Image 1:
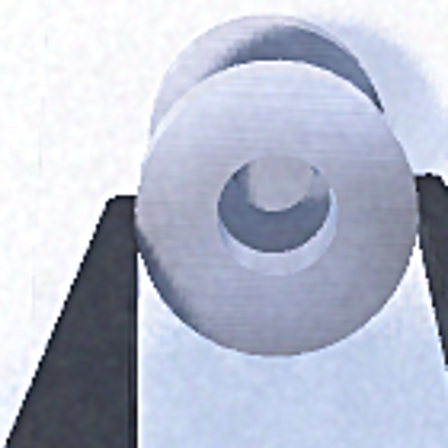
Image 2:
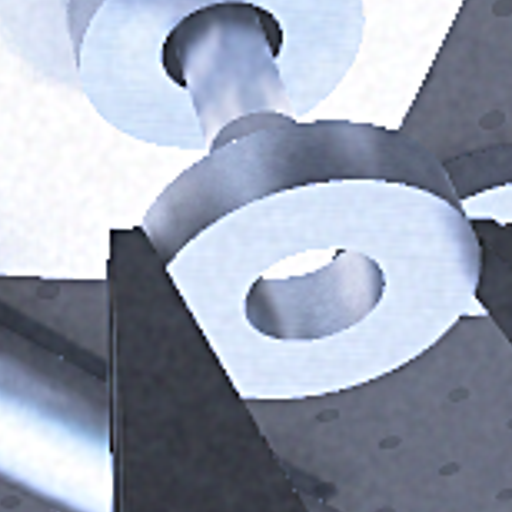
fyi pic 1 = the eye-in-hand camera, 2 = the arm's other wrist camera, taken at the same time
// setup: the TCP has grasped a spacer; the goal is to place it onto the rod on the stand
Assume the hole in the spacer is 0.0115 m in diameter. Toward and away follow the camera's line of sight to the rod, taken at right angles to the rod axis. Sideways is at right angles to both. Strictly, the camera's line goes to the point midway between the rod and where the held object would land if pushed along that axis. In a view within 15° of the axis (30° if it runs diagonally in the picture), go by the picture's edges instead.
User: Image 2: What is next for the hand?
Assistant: It's lined up and straight, so push it straight on.
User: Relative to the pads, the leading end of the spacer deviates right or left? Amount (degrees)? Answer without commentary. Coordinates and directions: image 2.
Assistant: 0.0°
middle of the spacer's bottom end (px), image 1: (273, 195)
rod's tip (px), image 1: (273, 171)
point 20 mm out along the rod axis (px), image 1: (284, 226)
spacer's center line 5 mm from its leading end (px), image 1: (276, 209)
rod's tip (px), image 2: (256, 145)
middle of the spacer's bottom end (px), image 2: (291, 232)
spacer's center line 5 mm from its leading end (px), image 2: (307, 278)
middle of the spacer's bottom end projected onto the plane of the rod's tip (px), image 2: (260, 147)
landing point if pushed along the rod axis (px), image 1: (269, 169)
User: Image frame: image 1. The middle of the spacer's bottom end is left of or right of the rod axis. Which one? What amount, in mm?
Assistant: 0.5 mm left
